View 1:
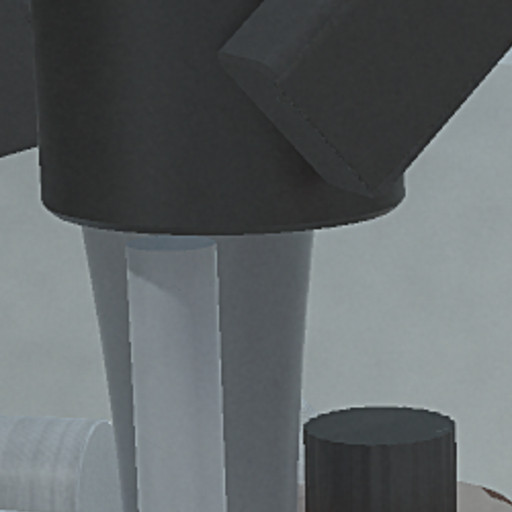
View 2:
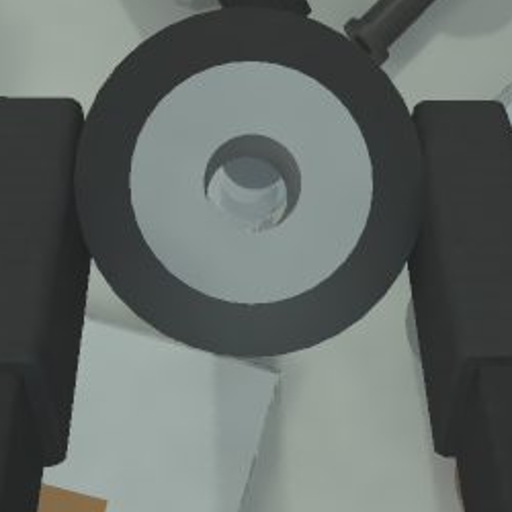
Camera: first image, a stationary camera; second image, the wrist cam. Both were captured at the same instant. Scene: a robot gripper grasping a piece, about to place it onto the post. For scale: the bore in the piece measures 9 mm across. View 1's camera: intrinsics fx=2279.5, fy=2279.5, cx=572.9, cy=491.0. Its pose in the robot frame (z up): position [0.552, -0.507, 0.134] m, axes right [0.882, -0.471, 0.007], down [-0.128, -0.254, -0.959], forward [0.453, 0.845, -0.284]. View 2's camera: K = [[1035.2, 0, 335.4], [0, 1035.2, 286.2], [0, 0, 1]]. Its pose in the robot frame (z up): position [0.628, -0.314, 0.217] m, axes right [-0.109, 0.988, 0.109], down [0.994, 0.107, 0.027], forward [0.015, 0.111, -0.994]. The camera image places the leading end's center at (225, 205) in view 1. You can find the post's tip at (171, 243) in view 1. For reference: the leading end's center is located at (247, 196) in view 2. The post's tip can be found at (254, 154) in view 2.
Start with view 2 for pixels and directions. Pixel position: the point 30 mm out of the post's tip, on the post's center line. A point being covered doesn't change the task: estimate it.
(265, 120)
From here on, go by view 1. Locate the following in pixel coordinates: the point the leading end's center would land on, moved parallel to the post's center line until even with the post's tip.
(226, 239)
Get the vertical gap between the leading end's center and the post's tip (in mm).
3.1
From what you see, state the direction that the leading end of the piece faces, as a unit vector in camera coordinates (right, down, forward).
[-0.01, 0.96, 0.28]
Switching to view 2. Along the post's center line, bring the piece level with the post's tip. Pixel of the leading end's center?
(246, 198)
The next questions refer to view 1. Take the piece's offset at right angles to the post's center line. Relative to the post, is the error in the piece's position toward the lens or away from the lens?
Away from the lens
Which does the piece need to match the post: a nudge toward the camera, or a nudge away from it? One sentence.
It needs a nudge toward the camera.
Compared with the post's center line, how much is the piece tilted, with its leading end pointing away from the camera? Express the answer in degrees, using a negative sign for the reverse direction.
0
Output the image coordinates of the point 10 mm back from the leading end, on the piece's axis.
(221, 93)
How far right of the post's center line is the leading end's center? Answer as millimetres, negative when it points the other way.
5.0
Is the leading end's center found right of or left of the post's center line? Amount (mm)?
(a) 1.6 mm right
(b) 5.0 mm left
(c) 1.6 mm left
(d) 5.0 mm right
d
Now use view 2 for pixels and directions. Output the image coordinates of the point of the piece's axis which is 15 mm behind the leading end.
(250, 187)
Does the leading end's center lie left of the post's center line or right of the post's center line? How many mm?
1.0 mm left
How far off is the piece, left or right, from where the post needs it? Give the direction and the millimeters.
1.0 mm left
